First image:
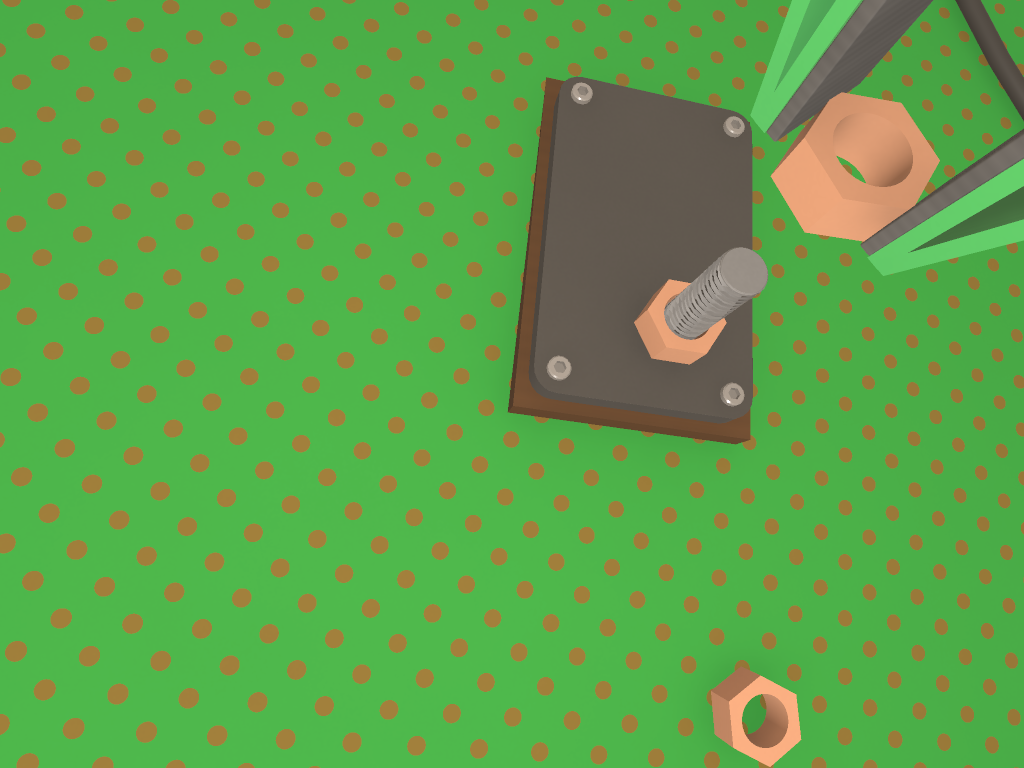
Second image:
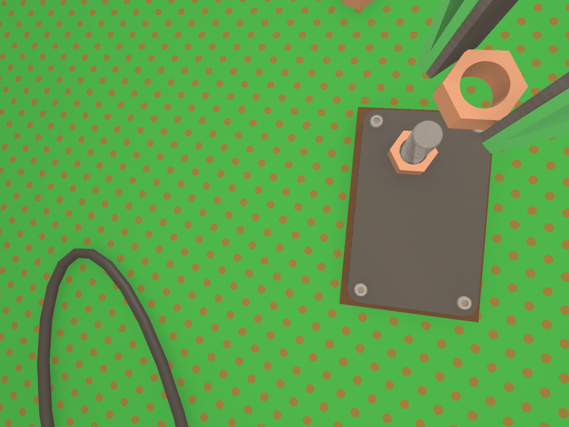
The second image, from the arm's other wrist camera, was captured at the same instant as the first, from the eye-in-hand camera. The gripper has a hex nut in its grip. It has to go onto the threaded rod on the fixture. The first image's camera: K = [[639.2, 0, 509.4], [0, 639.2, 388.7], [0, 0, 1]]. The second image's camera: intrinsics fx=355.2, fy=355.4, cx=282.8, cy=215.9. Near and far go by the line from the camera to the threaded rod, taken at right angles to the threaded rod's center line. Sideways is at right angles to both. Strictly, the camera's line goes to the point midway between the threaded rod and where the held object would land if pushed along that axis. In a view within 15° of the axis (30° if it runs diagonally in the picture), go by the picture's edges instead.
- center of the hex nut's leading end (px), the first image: [832, 187]
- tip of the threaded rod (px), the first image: [745, 270]
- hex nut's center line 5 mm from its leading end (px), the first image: [855, 165]
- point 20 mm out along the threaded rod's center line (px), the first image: [813, 215]
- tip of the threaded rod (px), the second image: [427, 134]
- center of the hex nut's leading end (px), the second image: [469, 98]
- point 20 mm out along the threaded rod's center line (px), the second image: [444, 114]
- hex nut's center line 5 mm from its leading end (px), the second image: [478, 90]
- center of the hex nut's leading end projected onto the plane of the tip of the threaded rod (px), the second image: [438, 130]
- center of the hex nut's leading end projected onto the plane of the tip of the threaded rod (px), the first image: [727, 273]

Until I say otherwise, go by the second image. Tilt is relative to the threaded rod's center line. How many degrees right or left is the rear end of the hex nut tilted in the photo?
2.9° right.

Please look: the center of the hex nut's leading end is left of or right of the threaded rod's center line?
right

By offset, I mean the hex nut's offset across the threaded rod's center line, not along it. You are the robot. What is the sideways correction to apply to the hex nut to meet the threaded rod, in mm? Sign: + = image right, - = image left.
-3.5 mm

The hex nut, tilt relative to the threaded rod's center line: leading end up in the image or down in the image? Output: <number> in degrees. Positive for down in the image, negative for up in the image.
-1.3

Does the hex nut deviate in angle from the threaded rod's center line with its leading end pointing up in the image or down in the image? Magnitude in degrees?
up, 1.3°

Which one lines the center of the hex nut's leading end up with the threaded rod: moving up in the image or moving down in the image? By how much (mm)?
down, 1.0 mm

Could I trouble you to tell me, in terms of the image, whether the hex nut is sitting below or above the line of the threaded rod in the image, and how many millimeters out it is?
Above, 1.0 mm

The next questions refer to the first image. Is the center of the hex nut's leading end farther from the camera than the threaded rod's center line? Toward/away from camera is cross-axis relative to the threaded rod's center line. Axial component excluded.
no

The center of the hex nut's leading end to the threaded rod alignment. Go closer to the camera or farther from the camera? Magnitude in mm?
farther, 3.4 mm
